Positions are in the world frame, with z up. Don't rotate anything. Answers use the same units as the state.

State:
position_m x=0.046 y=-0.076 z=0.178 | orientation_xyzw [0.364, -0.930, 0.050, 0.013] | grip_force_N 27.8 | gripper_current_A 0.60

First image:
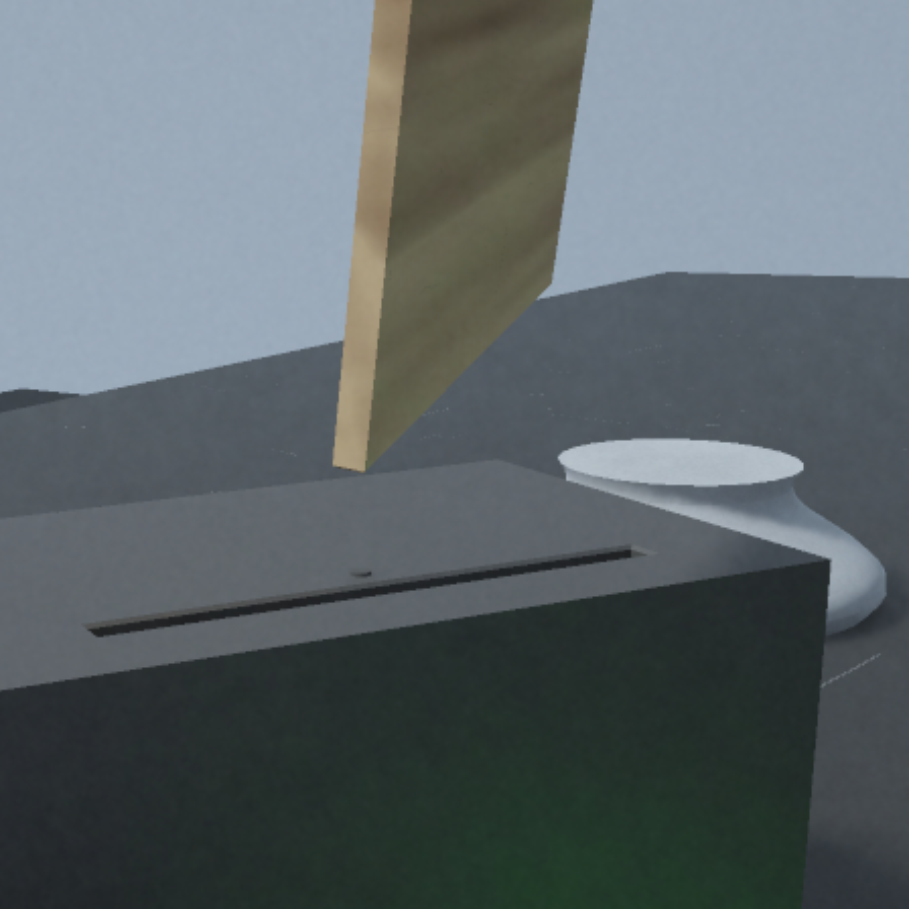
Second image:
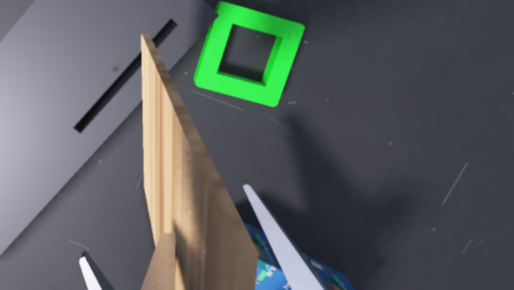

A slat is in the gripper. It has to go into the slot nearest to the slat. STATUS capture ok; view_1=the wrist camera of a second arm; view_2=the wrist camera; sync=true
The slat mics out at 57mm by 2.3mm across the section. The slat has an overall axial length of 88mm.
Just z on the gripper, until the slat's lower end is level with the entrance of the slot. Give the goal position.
x=0.046 y=-0.076 z=0.156
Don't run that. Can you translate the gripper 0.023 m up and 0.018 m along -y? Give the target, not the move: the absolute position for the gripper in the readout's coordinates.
x=0.046 y=-0.094 z=0.201
